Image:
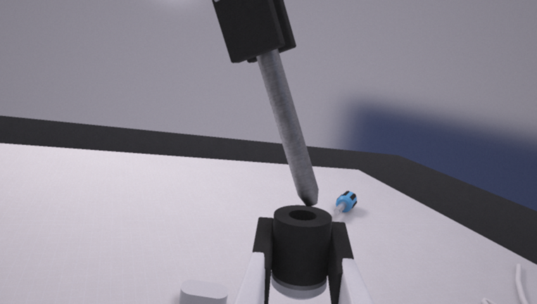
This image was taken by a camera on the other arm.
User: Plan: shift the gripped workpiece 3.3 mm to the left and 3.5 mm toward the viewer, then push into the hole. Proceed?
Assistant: Not yet. Tilt the gripped workpiece's tail end 19° to the right, pivoting on its tip. Then make that move, and push it straight in.
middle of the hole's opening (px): [302, 215]
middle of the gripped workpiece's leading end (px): [311, 204]
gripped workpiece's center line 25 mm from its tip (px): [294, 145]
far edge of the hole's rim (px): [303, 210]
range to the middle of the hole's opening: 14.4 cm
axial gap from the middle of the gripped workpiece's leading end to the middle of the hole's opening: 3.5 mm
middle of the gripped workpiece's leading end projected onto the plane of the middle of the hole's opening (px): [311, 212]
